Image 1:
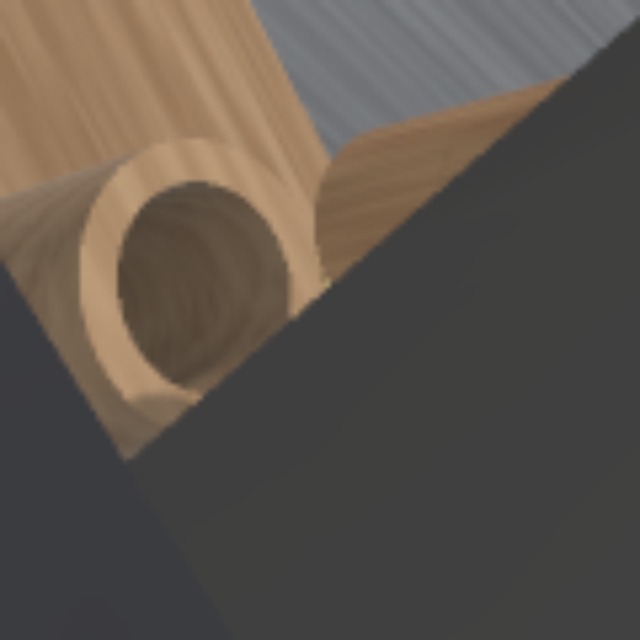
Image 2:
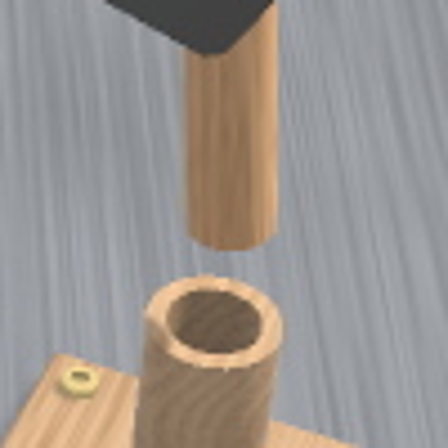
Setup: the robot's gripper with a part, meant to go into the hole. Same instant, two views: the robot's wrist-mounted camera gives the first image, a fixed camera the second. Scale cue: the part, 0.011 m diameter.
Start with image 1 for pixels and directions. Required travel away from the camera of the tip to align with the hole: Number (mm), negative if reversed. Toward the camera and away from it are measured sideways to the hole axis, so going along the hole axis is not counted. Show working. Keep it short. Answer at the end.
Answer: Image 1: tip at (401, 229), hole at (206, 287)
Image 2: tip at (230, 223), hole at (214, 321)
Let g be the gap along the axis, d the offset away from image 1's camera, and s the offset downward in image 1
s ≈ -0.1 mm
In image 1 it looks 10.4 mm out along the axis: 0.63 g + 0.78 d = 10.4
In image 2 it looks 11.9 mm out along the axis: 0.76 g - 0.32 d - 0.57 s = 11.9
Solving: g = 15.8 mm, d = 0.6 mm
Answer: -0.6
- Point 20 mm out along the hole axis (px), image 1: (448, 217)
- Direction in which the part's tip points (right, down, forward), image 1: [-0.72, 0.23, 0.66]
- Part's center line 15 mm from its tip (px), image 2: (230, 122)
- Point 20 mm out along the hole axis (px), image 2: (230, 194)
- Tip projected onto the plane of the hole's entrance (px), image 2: (218, 322)
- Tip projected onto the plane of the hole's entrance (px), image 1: (212, 283)
